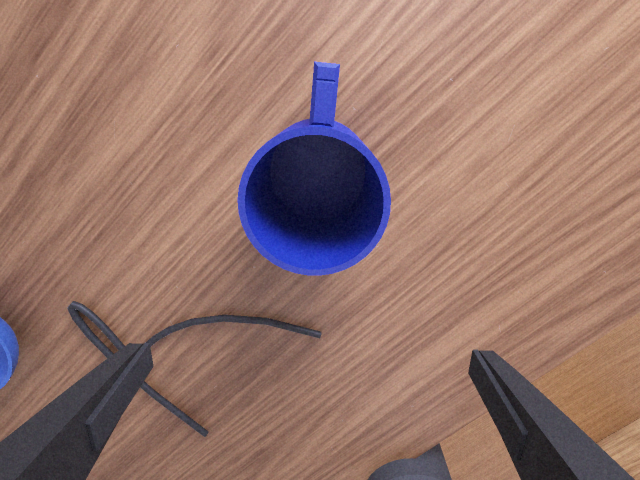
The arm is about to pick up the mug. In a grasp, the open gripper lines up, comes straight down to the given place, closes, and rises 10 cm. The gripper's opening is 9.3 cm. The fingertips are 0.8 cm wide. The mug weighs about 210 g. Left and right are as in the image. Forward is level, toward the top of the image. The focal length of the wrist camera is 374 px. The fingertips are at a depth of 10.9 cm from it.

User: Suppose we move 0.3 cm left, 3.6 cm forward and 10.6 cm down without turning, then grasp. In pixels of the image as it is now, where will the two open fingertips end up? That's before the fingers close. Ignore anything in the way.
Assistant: (223, 168) and (400, 171)

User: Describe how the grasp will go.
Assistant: It's held firmly, and lifts cleanly.
